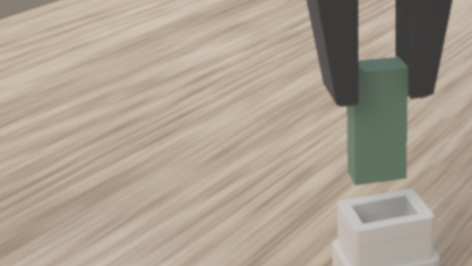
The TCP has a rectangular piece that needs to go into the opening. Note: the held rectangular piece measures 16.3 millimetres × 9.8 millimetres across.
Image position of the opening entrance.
(385, 209)
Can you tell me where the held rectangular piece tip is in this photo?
(376, 175)
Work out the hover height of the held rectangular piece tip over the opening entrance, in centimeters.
1.34
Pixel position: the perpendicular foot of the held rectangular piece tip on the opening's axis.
(385, 171)
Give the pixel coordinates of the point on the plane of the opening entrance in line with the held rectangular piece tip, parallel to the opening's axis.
(376, 212)
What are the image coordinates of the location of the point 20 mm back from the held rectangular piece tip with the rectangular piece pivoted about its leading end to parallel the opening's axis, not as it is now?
(376, 115)
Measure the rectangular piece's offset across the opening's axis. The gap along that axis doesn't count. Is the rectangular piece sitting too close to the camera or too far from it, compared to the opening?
Too close
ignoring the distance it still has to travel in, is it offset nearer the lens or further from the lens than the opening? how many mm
nearer the lens, 2.4 mm
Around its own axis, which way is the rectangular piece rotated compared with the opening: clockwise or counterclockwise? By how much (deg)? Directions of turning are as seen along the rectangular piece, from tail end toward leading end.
3 degrees clockwise
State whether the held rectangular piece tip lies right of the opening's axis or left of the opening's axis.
left
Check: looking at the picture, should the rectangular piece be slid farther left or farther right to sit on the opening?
Farther right
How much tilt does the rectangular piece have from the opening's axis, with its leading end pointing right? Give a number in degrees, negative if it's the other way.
0
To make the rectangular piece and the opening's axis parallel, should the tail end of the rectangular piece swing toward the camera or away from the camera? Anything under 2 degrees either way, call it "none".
none
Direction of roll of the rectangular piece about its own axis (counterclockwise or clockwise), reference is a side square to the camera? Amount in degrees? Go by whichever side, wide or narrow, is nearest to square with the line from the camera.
16 degrees counterclockwise
